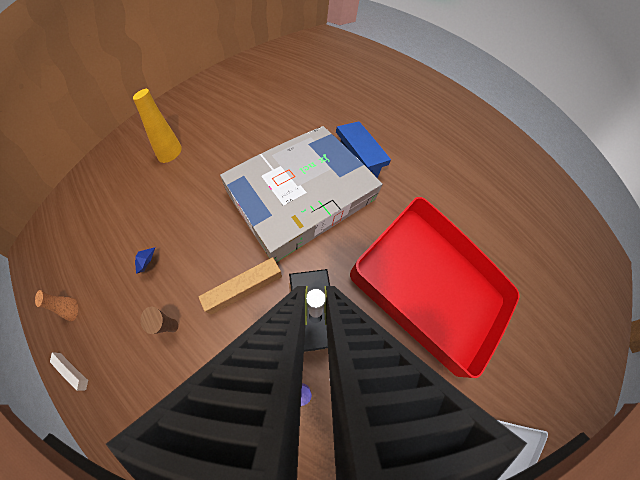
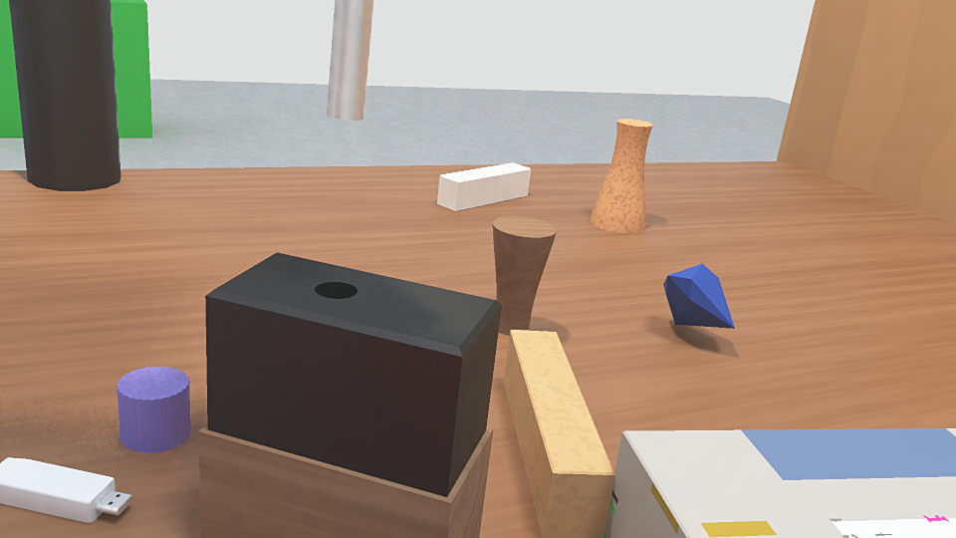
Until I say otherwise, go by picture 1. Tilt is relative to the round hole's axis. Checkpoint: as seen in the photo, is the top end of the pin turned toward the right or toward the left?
left
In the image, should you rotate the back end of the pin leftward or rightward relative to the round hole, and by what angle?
Rightward, 4°
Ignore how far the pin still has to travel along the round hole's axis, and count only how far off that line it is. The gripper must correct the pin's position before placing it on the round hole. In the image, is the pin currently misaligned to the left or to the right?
To the left
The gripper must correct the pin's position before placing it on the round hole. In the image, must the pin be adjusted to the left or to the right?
To the right
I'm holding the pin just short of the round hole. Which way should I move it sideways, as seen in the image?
Right.
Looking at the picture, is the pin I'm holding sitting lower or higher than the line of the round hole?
lower
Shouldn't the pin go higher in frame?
Yes
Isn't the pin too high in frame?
No
